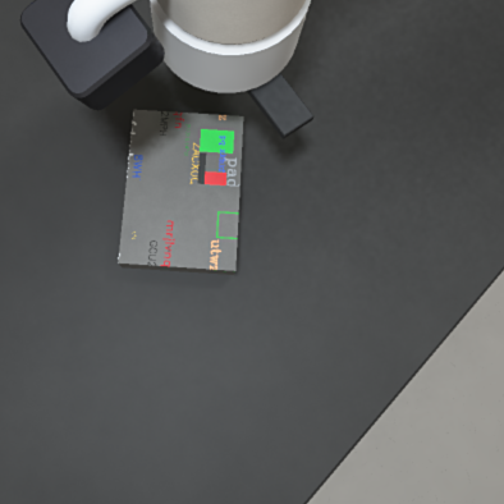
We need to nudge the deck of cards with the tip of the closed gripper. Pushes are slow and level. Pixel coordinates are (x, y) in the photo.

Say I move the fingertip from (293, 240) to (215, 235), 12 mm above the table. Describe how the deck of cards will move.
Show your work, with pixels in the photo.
In the photo, it goes mostly left.
The center of mass is at (183, 191).
The push's line passes below the center of mass.
Pushing left, below the center of mass, turns it clockwise.
Answer: It slides, and turns clockwise by about 15° (seen from above).
